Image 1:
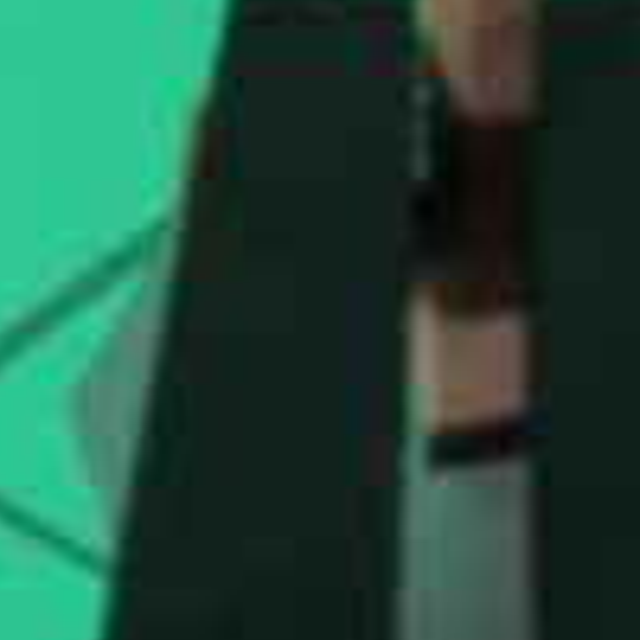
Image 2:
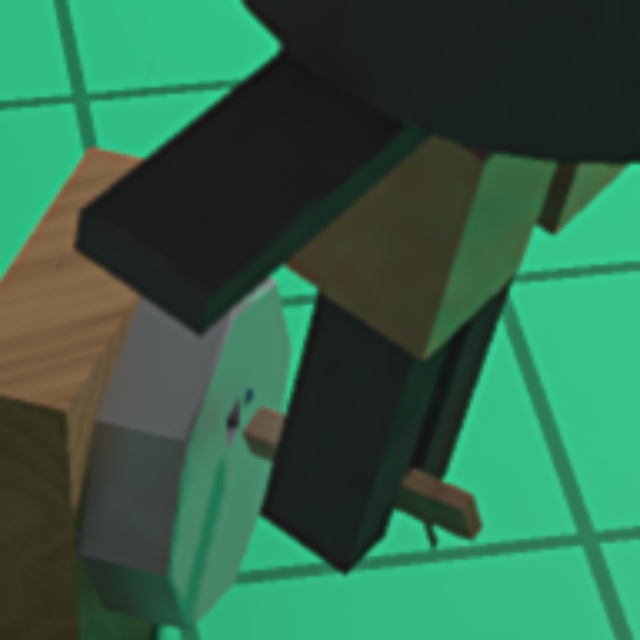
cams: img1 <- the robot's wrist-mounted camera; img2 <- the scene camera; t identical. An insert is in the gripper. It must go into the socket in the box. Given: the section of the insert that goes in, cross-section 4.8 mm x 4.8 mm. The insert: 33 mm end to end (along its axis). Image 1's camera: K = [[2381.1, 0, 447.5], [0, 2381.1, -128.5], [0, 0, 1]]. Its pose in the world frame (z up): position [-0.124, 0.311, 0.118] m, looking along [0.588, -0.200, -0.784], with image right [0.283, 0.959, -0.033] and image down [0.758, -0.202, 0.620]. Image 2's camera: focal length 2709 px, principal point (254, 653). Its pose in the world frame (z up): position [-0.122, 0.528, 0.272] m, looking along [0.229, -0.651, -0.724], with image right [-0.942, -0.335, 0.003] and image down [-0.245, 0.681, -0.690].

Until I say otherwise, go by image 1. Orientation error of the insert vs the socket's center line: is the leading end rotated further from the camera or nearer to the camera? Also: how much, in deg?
Further, 12°

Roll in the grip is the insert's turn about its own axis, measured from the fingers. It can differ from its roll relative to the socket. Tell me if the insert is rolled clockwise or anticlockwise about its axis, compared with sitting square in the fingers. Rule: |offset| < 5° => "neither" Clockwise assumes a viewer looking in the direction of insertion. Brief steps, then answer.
Across its leading end, its midline runs from (419, 392) to (512, 371)
Square in the fingers, that would run from (417, 380) to (514, 382)
So it's rolled about 16° anticlockwise
=> Anticlockwise

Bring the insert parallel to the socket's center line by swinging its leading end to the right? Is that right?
Yes

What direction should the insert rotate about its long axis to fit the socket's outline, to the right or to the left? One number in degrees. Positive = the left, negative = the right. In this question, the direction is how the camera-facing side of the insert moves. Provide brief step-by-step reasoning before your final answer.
Across its leading end, its midline runs from (419, 392) to (512, 371)
Matched to the socket, that would run from (417, 380) to (514, 382)
So it's rolled about 16° to the right
=> 16
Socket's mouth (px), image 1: (478, 422)
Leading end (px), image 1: (466, 381)
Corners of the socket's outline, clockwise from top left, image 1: (429, 388), (530, 371), (530, 457), (425, 474)
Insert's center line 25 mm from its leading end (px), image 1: (475, 40)
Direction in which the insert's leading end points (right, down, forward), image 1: [-0.01, 0.72, 0.70]
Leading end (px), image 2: (255, 429)
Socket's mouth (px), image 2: (233, 422)
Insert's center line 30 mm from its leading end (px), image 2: (451, 509)
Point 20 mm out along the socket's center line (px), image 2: (382, 458)
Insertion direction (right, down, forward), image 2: [-0.94, -0.24, 0.23]
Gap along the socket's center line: 3.1 mm
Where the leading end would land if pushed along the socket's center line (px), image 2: (232, 423)
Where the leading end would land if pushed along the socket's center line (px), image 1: (483, 420)
